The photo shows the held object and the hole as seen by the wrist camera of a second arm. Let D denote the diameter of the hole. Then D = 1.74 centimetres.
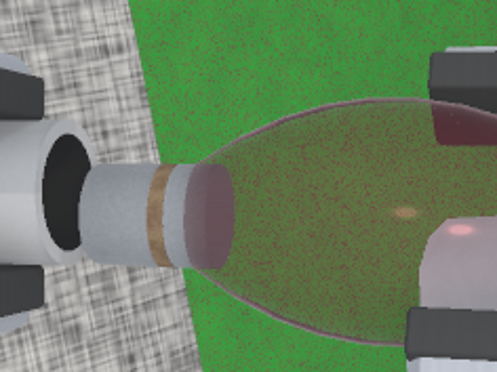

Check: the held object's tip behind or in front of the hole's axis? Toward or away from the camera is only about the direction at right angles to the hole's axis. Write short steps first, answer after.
Tip at (98, 213), hole at (69, 192)
Gap along the axis ≈ 2.8 mm
Pushed straight in, it lands at (81, 213)
Its miss has a component of 11.8 px away from the viewer
Scale that way ≈ 2.93 px/mm
Offset = 11.8 / 2.93 = 4.0 mm
Answer: Behind
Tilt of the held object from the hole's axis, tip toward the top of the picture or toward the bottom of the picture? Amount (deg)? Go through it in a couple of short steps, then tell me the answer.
Tip at (98, 213)
50 mm back along its center line: (434, 222)
If it were straight, that would be at (432, 214)
The difference has a component of 8.3 px toward the bottom of the picture
At about 7.24 px/mm, that's 8.3 / 7.24 = 1.1 mm
Its tail end leans asin(1.1 / 50) = 1° that way, so its tip points toward the top of the picture
Answer: Up, 1°
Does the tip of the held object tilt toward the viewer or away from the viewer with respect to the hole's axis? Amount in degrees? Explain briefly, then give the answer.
If it were straight, the held object would be seen about 66° from end-on
It's seen about 68° from end-on
Its tail end leans 68 - 66 = 2° away from the viewer, so its tip points toward the viewer
Answer: Toward, 2°
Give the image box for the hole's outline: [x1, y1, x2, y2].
[42, 133, 93, 251]
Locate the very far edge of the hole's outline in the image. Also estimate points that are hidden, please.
(94, 193)
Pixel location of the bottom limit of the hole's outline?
(69, 251)
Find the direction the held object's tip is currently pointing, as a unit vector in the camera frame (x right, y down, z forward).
[-0.97, -0.02, 0.26]
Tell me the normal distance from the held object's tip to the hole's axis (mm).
5.1 mm
